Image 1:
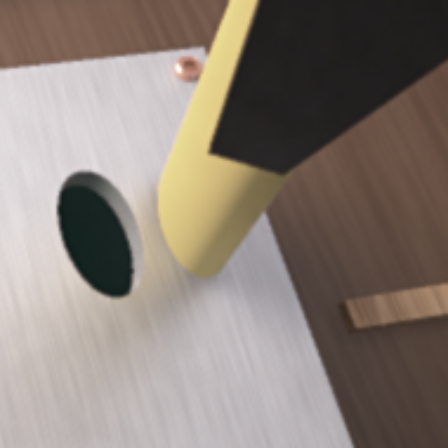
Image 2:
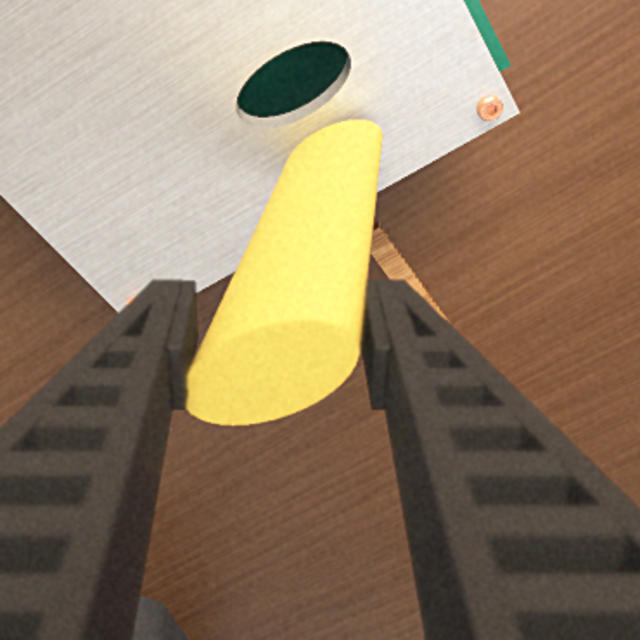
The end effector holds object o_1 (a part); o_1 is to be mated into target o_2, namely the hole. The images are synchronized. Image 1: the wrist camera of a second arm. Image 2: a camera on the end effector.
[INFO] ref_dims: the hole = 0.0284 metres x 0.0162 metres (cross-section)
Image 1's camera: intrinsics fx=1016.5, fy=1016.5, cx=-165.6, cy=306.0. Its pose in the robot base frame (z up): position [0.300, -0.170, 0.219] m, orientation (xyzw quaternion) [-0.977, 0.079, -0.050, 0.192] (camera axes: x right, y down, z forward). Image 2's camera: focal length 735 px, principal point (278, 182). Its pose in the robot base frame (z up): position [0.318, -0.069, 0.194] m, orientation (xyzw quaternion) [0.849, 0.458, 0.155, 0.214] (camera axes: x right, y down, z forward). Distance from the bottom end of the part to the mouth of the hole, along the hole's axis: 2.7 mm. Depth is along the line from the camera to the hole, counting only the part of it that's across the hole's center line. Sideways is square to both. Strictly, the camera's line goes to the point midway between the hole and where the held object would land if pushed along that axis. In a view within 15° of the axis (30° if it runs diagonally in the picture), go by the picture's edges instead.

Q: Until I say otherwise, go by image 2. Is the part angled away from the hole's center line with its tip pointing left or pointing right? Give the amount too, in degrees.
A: 10.6 deg right
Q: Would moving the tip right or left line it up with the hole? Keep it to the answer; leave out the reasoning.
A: Left
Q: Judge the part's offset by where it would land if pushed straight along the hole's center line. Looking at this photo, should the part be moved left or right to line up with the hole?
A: It should be moved left.
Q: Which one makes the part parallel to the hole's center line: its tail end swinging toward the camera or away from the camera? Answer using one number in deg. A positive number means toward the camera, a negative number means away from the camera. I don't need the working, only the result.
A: -12.2
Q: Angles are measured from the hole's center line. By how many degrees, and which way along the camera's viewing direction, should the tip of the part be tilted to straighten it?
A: 12.2° toward the camera
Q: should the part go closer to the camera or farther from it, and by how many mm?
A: closer to the camera, 17.7 mm
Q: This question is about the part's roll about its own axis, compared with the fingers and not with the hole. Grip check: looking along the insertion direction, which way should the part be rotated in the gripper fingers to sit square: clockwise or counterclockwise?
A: Clockwise
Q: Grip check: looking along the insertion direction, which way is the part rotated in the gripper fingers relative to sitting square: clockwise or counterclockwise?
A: Counterclockwise
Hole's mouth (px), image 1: (100, 232)
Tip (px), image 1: (193, 218)
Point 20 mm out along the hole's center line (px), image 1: (134, 182)
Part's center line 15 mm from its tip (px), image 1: (207, 192)
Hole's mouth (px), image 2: (293, 86)
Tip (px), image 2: (332, 153)
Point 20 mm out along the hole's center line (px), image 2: (301, 125)
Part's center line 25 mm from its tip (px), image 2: (320, 194)
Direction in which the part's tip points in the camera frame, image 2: [0.16, -0.36, 0.92]
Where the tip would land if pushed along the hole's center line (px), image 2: (331, 148)
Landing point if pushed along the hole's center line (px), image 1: (188, 224)
